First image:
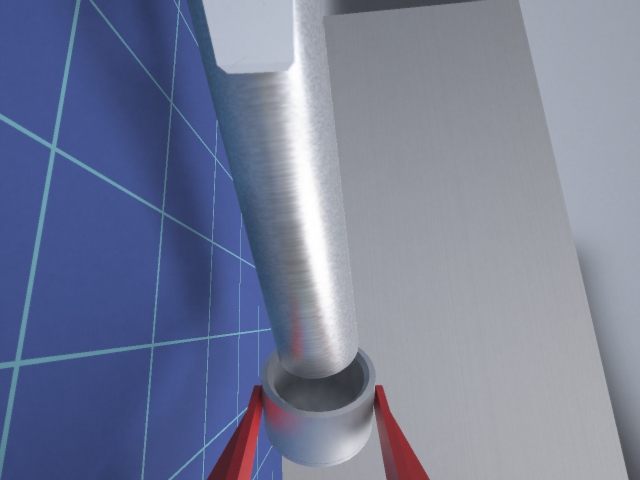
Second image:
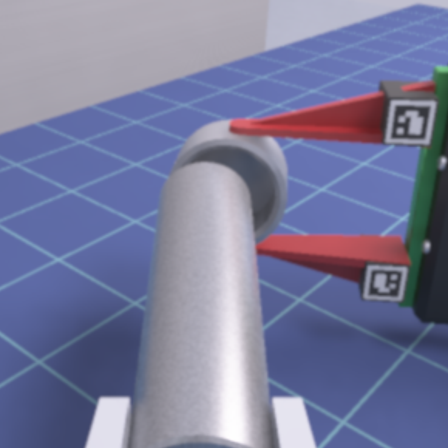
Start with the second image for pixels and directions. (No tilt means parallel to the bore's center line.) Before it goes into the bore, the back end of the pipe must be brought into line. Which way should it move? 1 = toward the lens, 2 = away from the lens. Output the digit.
1
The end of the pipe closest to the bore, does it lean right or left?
It leans left.
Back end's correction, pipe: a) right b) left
b
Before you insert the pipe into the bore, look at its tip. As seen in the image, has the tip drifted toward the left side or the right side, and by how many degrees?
The left side, 8 degrees
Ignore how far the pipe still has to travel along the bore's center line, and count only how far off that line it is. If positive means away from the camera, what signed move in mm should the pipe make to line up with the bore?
-1.8 mm
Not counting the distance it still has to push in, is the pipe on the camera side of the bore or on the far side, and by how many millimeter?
On the far side, 1.8 mm.
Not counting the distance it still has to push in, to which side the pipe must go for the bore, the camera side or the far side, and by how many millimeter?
To the camera side, 1.8 mm.
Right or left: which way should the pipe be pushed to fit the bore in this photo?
It should be pushed to the right.
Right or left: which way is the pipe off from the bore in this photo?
It's off to the left.
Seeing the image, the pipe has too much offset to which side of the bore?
The left
